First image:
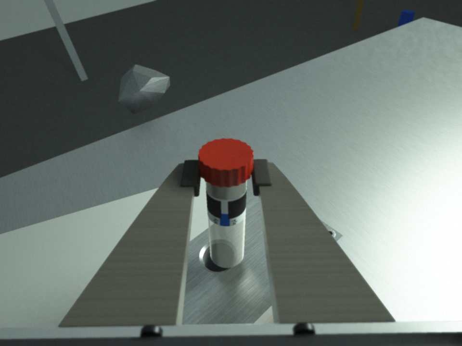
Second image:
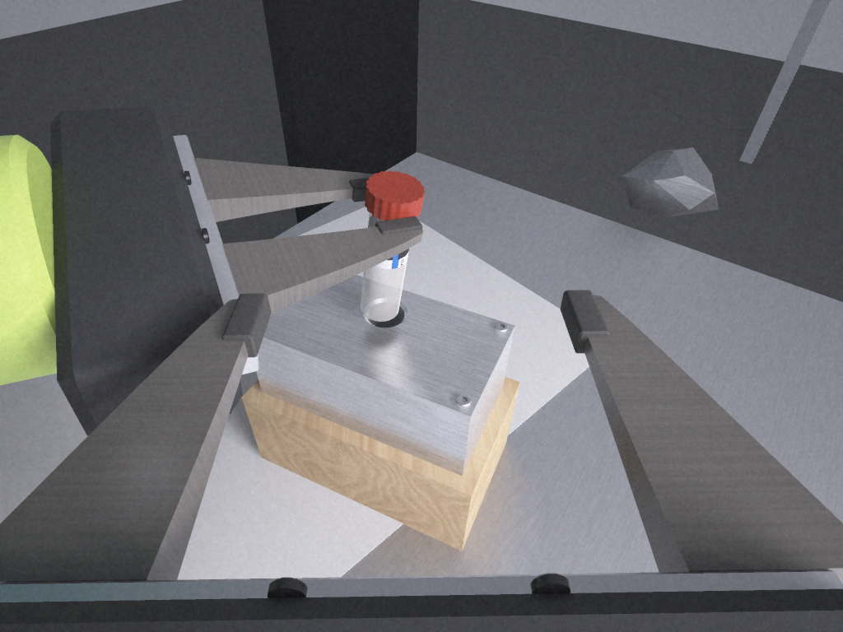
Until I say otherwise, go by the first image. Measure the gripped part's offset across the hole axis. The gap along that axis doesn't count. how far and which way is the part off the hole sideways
5 mm right
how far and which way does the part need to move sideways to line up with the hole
5 mm left
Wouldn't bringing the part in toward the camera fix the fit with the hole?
No
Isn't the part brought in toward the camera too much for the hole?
Yes
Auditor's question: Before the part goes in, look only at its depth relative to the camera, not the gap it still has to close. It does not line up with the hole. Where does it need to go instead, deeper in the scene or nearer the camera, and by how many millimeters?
Deeper in the scene, 6 mm
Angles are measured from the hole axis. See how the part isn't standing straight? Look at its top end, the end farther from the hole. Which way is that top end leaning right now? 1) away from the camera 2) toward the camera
1
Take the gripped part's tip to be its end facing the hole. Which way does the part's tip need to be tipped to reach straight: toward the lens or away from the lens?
Away from the lens, by 4°.
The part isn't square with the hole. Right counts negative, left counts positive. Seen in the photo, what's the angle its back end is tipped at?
-6°
